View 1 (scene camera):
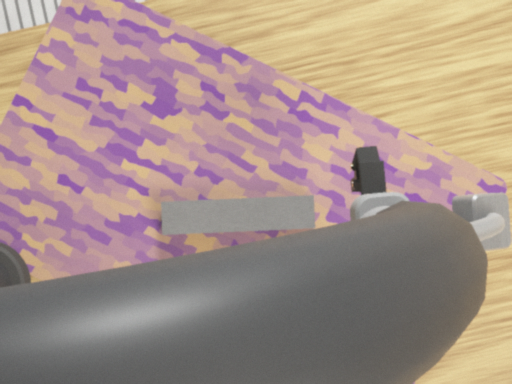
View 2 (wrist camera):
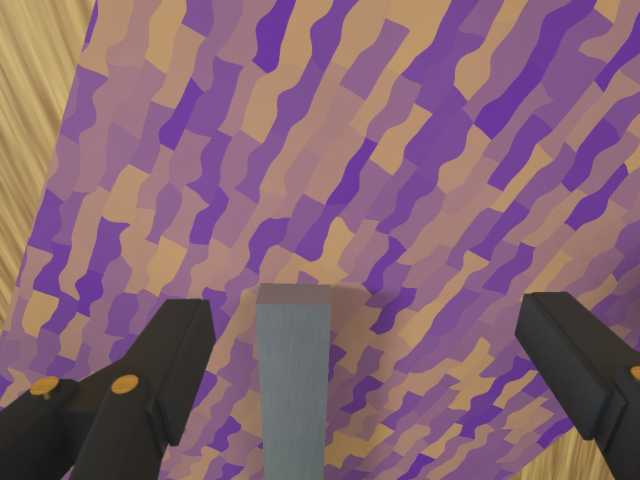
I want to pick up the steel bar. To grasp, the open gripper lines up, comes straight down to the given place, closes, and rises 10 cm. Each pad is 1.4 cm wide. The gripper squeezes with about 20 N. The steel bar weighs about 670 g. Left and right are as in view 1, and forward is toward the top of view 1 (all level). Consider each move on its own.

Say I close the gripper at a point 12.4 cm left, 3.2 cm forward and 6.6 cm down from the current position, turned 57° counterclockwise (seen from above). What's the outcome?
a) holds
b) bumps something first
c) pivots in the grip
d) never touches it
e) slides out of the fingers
b

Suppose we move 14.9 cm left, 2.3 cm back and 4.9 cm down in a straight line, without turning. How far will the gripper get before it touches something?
All the way

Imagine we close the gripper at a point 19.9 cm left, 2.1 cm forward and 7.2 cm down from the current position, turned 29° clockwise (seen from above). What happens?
A finger catches its edge, and pushes it aside.

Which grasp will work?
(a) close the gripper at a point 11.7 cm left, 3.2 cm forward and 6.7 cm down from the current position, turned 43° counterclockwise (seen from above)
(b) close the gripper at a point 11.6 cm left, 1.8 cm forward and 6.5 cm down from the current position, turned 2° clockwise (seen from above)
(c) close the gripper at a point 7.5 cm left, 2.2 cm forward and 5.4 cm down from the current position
(b)

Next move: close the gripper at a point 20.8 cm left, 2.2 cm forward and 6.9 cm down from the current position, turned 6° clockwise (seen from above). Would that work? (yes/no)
no

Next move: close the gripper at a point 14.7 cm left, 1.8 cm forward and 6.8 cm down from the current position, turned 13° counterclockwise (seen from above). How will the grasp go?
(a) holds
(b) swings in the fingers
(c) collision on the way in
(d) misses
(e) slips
b

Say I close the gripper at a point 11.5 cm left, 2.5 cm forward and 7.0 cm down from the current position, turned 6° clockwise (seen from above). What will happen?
It's held firmly, and lifts cleanly.

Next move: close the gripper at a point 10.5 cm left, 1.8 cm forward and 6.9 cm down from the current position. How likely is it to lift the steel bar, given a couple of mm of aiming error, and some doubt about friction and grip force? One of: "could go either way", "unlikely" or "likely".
likely

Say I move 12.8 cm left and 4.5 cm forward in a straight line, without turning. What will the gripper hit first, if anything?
Nothing

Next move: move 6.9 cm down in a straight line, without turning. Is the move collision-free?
Yes

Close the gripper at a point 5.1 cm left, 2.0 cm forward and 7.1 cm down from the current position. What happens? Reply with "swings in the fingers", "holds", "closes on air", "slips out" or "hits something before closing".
swings in the fingers
